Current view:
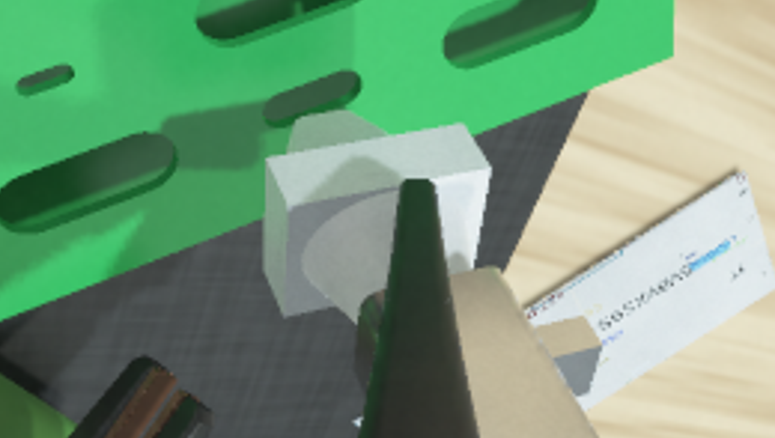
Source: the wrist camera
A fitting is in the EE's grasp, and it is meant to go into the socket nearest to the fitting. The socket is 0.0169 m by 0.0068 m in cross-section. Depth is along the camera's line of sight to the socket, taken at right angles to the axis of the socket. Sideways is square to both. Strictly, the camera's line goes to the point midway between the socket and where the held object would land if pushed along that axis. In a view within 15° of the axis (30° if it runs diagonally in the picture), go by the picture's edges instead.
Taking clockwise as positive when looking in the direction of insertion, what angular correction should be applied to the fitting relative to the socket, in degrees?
-12.1°
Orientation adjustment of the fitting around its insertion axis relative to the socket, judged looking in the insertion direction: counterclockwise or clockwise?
counterclockwise
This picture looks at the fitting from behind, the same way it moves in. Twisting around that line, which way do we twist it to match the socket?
Counterclockwise.
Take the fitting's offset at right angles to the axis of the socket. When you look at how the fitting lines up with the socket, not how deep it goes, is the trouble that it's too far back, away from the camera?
No
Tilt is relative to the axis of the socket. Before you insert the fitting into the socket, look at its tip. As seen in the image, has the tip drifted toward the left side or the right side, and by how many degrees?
The right side, 3.7 degrees
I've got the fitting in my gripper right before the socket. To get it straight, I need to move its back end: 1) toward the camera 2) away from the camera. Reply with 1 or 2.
1
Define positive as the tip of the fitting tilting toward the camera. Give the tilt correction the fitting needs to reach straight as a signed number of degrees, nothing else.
-3.0
